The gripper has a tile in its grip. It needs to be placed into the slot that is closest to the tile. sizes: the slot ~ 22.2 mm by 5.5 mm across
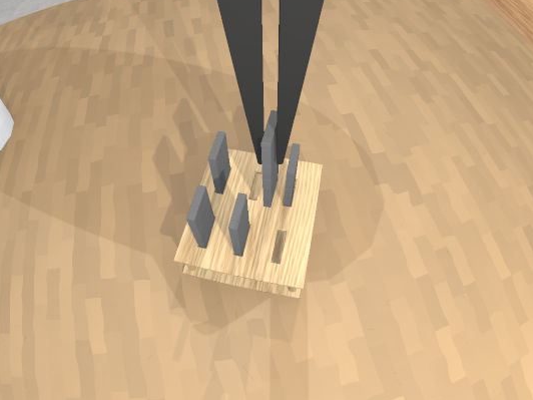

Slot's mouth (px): [256, 185]
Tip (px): [270, 192]
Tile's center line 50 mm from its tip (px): [271, 143]
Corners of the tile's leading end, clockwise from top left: [271, 177], [278, 179], [270, 207], [263, 206]
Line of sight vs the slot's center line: 32°
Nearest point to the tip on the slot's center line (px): [255, 176]
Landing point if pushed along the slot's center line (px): [270, 200]
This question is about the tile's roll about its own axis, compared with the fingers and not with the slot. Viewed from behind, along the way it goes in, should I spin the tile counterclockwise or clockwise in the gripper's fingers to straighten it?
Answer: counterclockwise
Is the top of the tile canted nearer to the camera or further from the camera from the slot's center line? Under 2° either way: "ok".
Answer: ok
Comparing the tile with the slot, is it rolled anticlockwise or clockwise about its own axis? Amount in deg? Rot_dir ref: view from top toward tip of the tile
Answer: Clockwise, 1°
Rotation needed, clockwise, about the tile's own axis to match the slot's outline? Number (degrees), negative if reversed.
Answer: -1
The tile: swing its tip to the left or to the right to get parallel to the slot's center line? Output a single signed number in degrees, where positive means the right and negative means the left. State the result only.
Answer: -1
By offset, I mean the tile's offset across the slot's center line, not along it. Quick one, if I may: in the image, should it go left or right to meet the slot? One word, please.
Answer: left
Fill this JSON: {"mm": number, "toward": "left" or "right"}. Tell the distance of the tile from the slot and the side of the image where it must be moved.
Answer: {"mm": 10, "toward": "left"}
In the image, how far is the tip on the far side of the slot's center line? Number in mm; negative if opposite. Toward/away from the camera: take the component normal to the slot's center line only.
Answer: -12
